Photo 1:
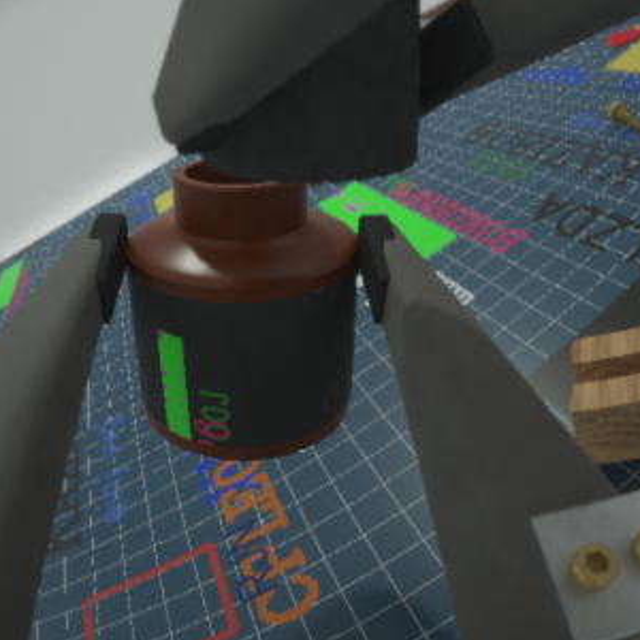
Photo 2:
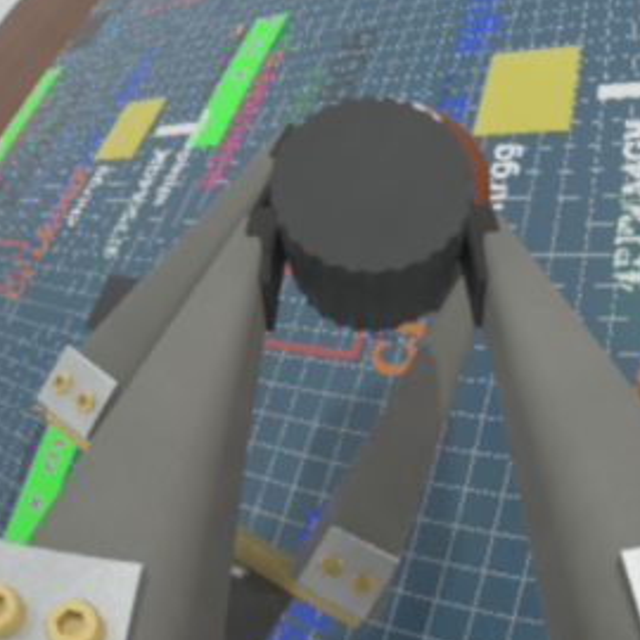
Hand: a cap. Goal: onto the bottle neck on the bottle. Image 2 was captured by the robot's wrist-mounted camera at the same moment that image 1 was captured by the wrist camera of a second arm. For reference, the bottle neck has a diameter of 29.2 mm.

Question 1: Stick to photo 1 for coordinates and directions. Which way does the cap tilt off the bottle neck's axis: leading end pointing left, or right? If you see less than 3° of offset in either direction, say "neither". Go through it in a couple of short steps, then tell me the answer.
Leading end at (309, 155)
10 mm back along its center line: (309, 93)
If it were straight, that would be at (309, 93)
The difference has a component of 0.1 px left
At about 6.39 px/mm, that's 0.1 / 6.39 = 0.0 mm
Its rear end leans asin(0.0 / 10) = 0° that way
Answer: neither
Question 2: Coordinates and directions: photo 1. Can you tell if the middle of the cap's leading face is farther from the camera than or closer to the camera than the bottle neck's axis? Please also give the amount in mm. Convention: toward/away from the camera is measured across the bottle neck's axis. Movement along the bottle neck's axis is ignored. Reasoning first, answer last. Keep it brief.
Photo 1: leading end at (309, 155), bottle neck at (239, 169)
Photo 2: leading end at (372, 253), bottle neck at (396, 146)
Let g be the gap along the axis, d the offset away from photo 1's camera, and s the offset to the right in photo 1
s ≈ 12.8 mm
In photo 1 it looks 1.9 mm out along the axis: 0.97 g + 0.24 d - 0.01 s = 1.9
In photo 2 it looks -22.3 mm out along the axis: 0.55 g + 0.73 d - 0.4 s = -22.3
Solving: g = 9.7 mm, d = -30.9 mm
Answer: Closer, 30.9 mm
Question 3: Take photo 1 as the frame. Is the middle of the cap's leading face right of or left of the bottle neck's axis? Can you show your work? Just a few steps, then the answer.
Leading end at (309, 155), bottle neck at (239, 169)
Gap along the axis ≈ 10.0 mm
Pushed straight on, it lands at (309, 215)
Its miss has a component of 67.7 px right
Scale that way ≈ 5.31 px/mm
Offset = 67.7 / 5.31 = 12.7 mm
Answer: Right
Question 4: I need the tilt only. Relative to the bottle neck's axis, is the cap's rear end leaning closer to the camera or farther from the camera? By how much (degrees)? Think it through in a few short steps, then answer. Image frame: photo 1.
If it were straight, the cap would be seen about 77° from end-on
It's seen about 78° from end-on
Its rear end leans 78 - 77 = 1° farther from the camera, so its leading end points closer to the camera
Answer: Farther, 1°
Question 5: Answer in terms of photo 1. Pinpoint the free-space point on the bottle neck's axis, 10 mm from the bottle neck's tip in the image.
(238, 123)
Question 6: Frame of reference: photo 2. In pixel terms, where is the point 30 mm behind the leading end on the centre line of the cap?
(372, 178)
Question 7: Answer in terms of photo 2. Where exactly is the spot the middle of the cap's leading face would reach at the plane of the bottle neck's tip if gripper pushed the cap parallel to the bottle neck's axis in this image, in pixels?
(372, 272)
